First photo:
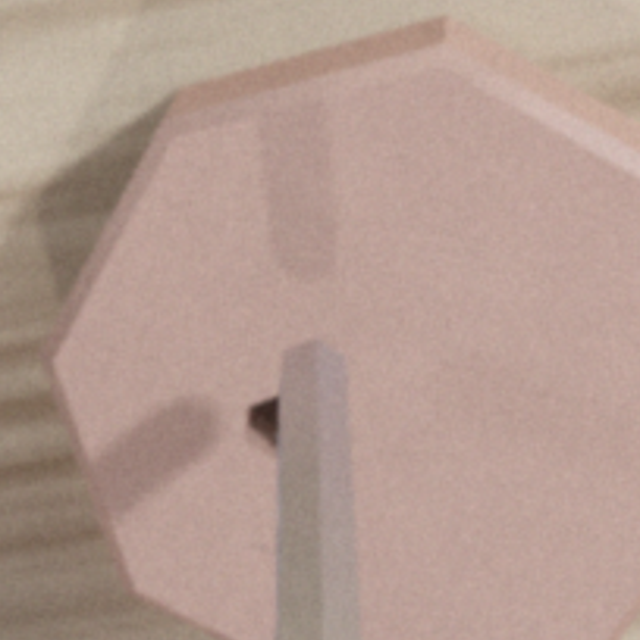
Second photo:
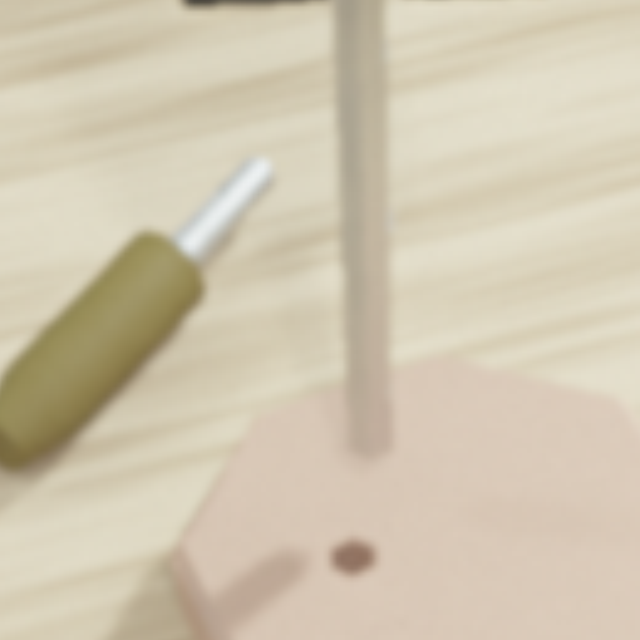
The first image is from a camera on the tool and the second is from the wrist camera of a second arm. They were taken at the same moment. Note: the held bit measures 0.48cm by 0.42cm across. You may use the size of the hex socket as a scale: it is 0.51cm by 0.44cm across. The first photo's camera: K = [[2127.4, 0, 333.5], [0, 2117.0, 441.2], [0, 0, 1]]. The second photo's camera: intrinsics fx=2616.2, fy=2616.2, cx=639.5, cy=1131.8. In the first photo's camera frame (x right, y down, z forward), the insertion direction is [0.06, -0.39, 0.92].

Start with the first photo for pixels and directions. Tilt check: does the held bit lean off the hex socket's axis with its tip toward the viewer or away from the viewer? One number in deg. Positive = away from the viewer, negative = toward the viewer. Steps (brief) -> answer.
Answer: Tip at [312, 369]
30 mm back along its center line: [316, 596]
If it were straight, that would be at [272, 570]
The difference has a component of 17.4 px away from the viewer
At about 16.79 px/mm, that's 17.4 / 16.79 = 1.0 mm
Its tail end leans asin(1.0 / 30) = 2° that way, so its tip points toward the viewer
Final answer: -2

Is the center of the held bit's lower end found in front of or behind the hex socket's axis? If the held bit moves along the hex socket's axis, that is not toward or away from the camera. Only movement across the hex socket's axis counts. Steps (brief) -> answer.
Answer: The first photo: tip at [312, 369], hex socket at [276, 427]
The second photo: tip at [370, 444], hex socket at [353, 557]
Let g be the gap along the axis, d the offset away from the first photo's camera, and s the offset to the right in the first photo
s ≈ 1.5 mm
In the first photo it looks -4.3 mm out along the axis: 0.39 g + 0.92 d - 0.01 s = -4.3
In the second photo it looks 9.8 mm out along the axis: 0.71 g - 0.69 d - 0.14 s = 9.8
Solving: g = 6.8 mm, d = -7.5 mm
Final answer: in front

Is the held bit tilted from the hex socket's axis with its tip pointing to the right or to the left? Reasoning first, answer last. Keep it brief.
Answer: Tip at [312, 369]
30 mm back along its center line: [316, 596]
If it were straight, that would be at [272, 570]
The difference has a component of 48.9 px to the right
At about 18.88 px/mm, that's 48.9 / 18.88 = 2.6 mm
Its tail end leans asin(2.6 / 30) = 5° that way, so its tip points to the left
Final answer: left
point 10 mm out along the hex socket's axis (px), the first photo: [263, 485]
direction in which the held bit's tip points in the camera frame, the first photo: [-0.02, -0.43, 0.90]
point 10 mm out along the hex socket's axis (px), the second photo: [341, 476]
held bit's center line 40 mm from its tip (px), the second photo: [361, 71]
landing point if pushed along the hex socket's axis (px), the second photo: [377, 499]
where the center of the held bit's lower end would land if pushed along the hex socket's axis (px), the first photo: [319, 334]
